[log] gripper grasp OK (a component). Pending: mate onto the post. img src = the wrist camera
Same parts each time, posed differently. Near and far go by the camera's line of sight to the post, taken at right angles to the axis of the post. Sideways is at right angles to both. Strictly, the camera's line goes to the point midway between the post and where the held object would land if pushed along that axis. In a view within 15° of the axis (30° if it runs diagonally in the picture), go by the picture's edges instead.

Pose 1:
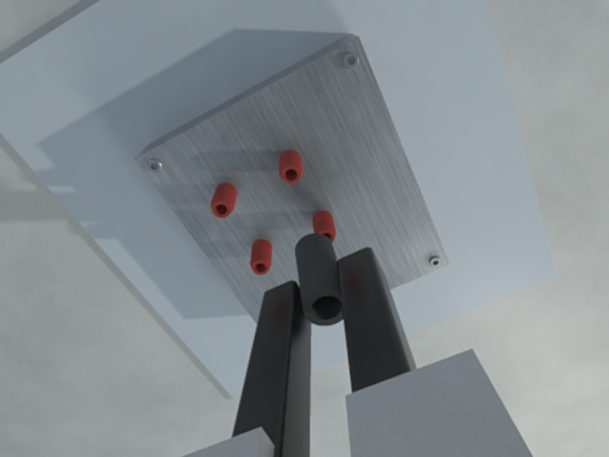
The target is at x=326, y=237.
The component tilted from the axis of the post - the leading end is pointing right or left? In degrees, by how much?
2.6 degrees left
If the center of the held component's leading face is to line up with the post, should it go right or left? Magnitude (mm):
5 mm right
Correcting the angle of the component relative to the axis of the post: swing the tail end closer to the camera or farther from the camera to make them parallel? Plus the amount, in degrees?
1.0 degrees closer
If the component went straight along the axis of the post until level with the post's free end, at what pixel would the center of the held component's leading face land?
x=312, y=240
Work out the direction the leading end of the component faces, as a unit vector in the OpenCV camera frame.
[-0.09, -0.48, 0.87]

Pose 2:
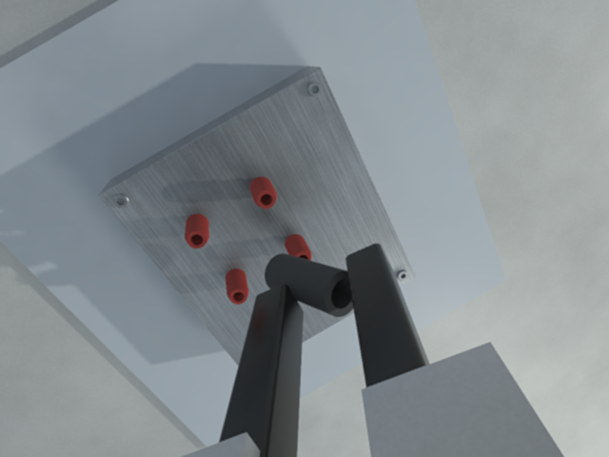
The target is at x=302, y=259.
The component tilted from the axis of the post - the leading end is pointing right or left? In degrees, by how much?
27.8 degrees left
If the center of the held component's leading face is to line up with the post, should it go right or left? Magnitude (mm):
9 mm right
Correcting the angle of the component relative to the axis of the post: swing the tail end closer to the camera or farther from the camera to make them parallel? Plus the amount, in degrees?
3.3 degrees farther
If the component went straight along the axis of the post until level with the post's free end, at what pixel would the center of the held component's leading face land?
x=277, y=262
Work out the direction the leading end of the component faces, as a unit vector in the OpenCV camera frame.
[-0.61, -0.11, 0.79]

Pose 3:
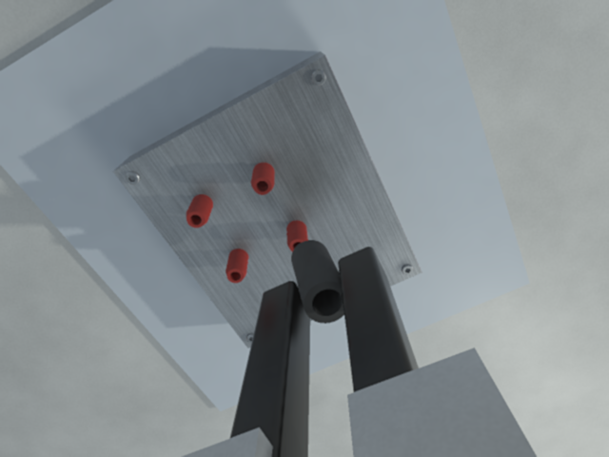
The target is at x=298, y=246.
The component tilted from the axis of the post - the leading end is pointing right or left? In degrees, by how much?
5.6 degrees left
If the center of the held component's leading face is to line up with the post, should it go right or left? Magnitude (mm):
4 mm left
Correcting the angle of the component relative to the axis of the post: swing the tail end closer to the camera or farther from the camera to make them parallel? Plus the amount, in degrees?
6.0 degrees farther
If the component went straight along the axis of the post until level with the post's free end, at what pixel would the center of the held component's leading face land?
x=308, y=243
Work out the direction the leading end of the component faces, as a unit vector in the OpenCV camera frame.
[-0.14, -0.34, 0.93]

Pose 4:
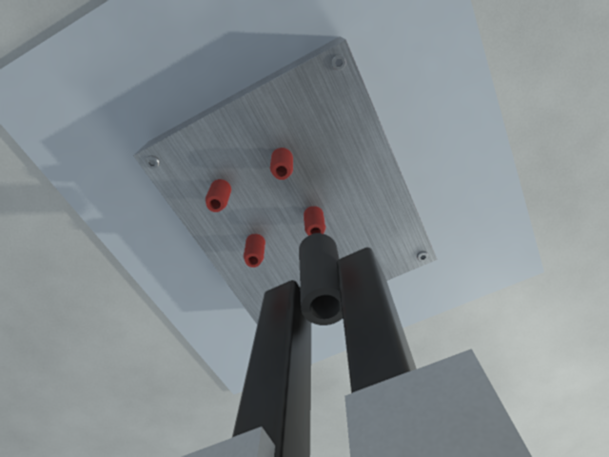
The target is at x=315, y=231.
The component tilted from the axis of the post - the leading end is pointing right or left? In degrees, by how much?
0.0 degrees
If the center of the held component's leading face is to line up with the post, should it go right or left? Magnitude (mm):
0 mm
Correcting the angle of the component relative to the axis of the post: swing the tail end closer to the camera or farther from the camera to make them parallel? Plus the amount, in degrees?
0.0 degrees
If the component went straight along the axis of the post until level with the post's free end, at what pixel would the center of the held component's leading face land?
x=315, y=231
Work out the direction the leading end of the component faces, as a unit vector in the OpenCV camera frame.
[-0.04, -0.47, 0.88]

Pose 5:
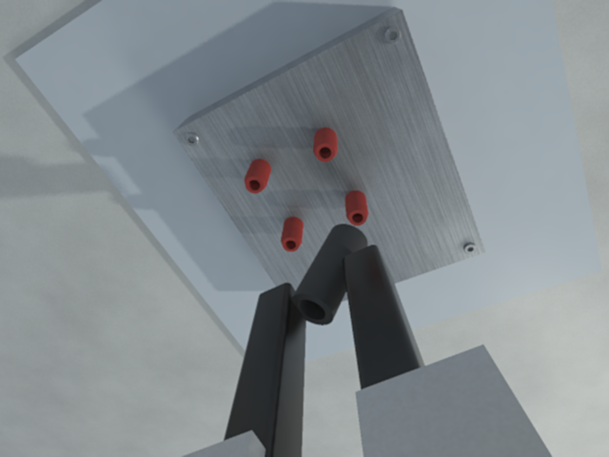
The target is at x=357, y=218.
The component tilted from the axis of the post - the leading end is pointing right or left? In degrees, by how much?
23.0 degrees right
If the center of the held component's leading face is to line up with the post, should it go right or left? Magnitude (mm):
4 mm right
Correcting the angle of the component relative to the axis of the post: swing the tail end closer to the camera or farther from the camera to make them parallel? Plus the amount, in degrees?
9.7 degrees closer
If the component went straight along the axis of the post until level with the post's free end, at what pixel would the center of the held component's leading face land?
x=347, y=222
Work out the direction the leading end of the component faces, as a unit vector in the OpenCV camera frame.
[0.41, -0.63, 0.66]

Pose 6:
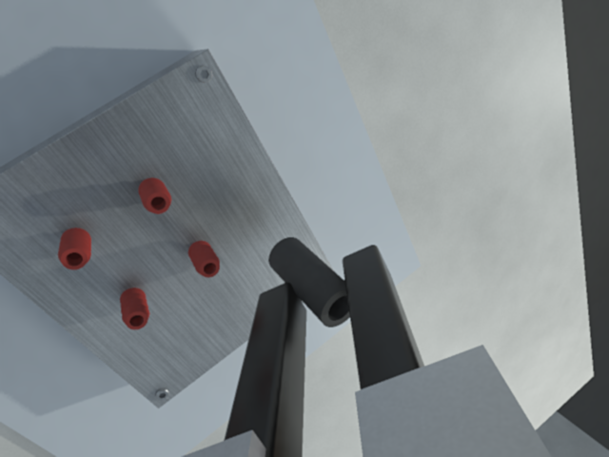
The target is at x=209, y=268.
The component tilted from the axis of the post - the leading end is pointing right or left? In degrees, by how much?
1.7 degrees left
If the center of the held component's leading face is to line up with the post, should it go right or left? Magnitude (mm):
23 mm left
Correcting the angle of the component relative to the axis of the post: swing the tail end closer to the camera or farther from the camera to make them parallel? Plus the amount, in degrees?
11.1 degrees closer
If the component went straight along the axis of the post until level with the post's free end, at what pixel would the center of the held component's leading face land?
x=282, y=251
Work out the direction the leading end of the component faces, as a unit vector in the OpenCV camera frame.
[-0.53, -0.45, 0.72]

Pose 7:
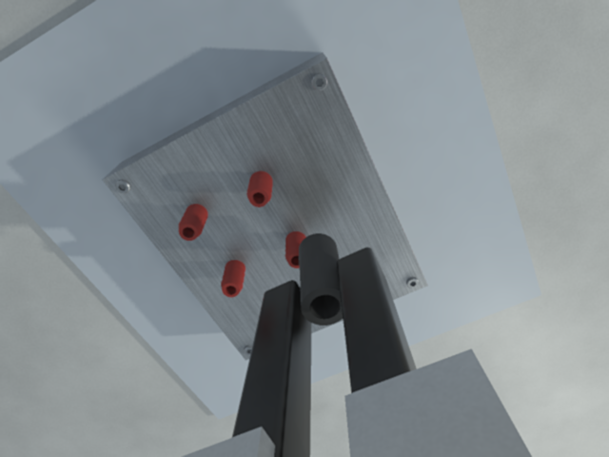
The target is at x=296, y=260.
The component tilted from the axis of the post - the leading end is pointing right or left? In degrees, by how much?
0.0 degrees
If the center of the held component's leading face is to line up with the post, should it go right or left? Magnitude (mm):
8 mm left
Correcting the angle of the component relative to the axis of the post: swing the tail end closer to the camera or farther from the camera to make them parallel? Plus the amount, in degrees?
0.0 degrees
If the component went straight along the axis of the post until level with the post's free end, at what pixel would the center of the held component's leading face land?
x=317, y=249
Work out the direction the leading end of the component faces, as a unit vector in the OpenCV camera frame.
[-0.04, -0.47, 0.88]

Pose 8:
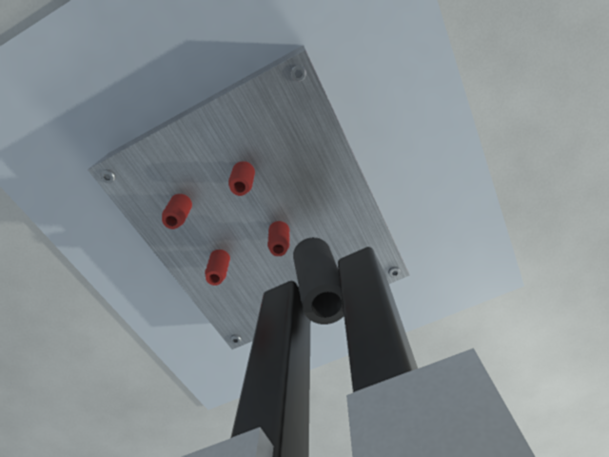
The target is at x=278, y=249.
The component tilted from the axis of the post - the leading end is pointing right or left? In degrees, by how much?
4.6 degrees left
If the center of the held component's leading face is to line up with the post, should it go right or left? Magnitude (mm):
12 mm left
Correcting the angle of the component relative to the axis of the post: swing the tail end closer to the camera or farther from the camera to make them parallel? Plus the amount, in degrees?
4.5 degrees farther
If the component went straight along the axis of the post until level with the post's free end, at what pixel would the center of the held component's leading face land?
x=311, y=247
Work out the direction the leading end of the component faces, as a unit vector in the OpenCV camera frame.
[-0.11, -0.39, 0.91]
